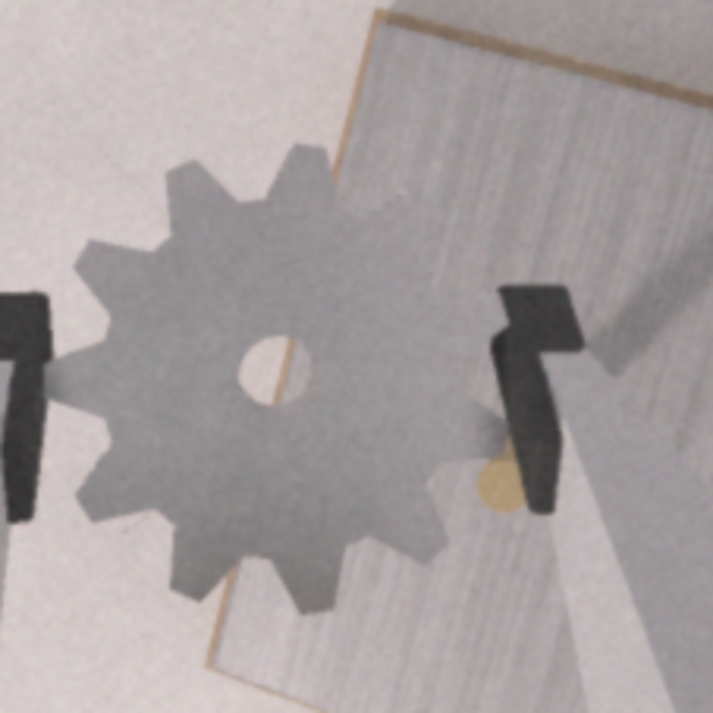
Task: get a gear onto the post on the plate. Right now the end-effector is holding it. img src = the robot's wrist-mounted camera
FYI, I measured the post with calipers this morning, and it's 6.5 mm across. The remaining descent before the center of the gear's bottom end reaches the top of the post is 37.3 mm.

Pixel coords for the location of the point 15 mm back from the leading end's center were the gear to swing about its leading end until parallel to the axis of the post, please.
[230, 396]
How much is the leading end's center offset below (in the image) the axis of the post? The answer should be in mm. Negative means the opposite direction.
-21
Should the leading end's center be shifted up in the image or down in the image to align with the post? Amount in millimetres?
Down, 21 mm
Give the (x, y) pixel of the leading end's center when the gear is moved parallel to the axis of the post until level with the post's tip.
[357, 313]
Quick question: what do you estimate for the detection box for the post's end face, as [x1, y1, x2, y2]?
[477, 461, 529, 513]
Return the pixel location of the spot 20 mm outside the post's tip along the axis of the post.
[476, 532]
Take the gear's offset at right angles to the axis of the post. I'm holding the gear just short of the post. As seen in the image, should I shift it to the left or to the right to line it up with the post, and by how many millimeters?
To the right, 18 mm
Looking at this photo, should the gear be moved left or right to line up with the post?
It should be moved right.
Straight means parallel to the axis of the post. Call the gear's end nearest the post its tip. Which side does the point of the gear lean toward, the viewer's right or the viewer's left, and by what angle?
The viewer's left, 18°
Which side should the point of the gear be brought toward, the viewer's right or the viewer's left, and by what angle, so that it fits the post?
The viewer's right, 18°
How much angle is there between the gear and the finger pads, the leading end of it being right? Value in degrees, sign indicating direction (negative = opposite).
0
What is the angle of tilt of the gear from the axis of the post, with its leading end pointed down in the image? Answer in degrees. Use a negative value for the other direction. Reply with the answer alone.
8
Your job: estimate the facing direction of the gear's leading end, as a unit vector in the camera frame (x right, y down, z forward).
[-0.02, 0.06, 1.00]
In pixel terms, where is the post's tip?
[503, 487]
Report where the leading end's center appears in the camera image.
[274, 367]
